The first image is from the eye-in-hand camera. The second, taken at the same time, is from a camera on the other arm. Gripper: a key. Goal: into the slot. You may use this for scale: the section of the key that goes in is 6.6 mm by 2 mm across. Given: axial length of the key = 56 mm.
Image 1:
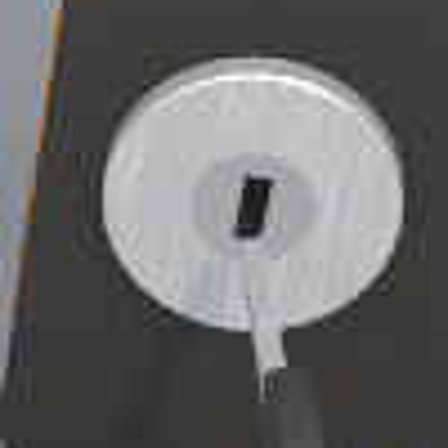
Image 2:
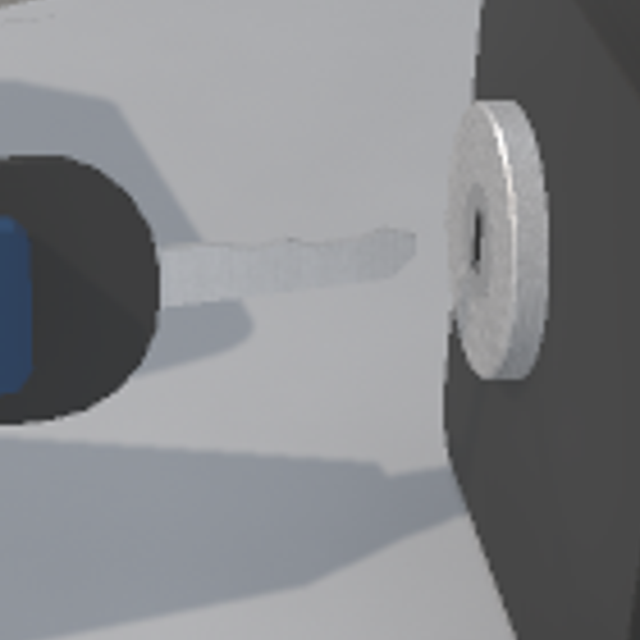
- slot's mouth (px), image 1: [252, 208]
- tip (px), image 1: [251, 247]
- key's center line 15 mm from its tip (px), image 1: [267, 342]
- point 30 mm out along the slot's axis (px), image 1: [243, 391]
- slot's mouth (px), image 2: [477, 241]
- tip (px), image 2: [413, 243]
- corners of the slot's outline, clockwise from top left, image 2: [477, 204], [483, 217], [477, 277], [471, 264]
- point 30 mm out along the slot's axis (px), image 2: [201, 251]
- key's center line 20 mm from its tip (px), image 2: [233, 265]
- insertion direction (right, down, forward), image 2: [0.98, -0.04, 0.17]
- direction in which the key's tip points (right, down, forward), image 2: [0.95, -0.13, 0.27]
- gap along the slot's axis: 7.1 mm
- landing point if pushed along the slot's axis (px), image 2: [477, 241]
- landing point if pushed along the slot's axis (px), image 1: [253, 208]
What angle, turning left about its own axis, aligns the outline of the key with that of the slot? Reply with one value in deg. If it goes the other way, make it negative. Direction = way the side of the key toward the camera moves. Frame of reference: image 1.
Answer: -13
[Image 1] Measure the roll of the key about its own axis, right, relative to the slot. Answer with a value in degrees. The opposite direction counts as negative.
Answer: -13
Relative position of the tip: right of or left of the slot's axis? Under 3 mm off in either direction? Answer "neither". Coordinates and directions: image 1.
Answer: neither
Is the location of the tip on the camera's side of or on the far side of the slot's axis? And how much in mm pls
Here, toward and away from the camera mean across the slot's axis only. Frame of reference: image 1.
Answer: 0.0 mm
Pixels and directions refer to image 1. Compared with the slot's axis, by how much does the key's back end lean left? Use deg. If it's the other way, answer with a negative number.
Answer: -7
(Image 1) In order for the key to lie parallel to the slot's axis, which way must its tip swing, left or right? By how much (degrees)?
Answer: 7° right
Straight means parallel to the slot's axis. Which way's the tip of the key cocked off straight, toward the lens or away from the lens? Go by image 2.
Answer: Away
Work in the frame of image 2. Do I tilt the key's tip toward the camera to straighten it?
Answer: Yes.
